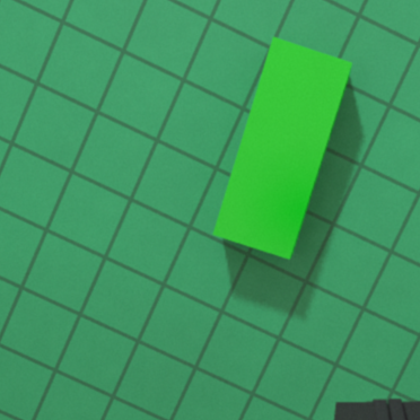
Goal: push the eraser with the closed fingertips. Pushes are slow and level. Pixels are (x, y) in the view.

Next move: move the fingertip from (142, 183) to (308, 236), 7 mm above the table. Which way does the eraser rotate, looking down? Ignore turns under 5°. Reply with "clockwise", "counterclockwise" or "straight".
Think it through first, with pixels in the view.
In the view, it goes mostly right.
The center of mass is at (283, 152).
The push's line passes below the center of mass.
Pushing right, below the center of mass, turns it counterclockwise.
Answer: counterclockwise
